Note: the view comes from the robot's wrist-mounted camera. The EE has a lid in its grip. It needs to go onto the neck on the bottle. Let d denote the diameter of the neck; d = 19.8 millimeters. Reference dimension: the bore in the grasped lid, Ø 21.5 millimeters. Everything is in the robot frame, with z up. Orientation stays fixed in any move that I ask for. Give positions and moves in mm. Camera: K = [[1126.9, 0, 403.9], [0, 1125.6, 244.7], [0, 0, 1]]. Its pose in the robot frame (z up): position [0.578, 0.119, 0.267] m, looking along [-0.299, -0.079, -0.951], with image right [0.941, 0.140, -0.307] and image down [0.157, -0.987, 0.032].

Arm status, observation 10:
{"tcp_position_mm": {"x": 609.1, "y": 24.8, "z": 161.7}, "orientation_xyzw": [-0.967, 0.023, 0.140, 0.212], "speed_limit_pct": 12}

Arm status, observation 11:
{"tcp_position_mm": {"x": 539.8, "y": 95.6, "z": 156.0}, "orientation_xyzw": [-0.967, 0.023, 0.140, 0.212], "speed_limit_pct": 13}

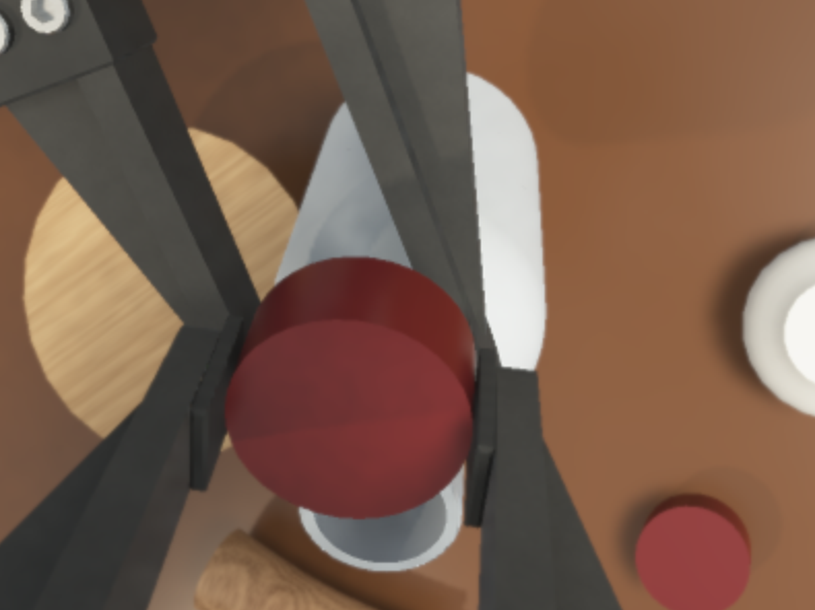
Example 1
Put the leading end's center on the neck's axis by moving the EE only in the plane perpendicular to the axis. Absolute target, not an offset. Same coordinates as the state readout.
{"x": 541.1, "y": 73.8, "z": 145.2}
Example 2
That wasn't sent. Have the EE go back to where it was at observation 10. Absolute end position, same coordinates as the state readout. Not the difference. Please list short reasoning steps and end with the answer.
Now at {"x": 539.8, "y": 95.6, "z": 156.0}
Move by {"x": 69.3, "y": -70.8, "z": 5.7}
x: 539.8 + 69.3 = 609.1
y: 95.6 - 70.8 = 24.8
z: 156.0 + 5.7 = 161.7
Final answer: {"x": 609.1, "y": 24.8, "z": 161.7}
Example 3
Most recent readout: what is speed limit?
13%
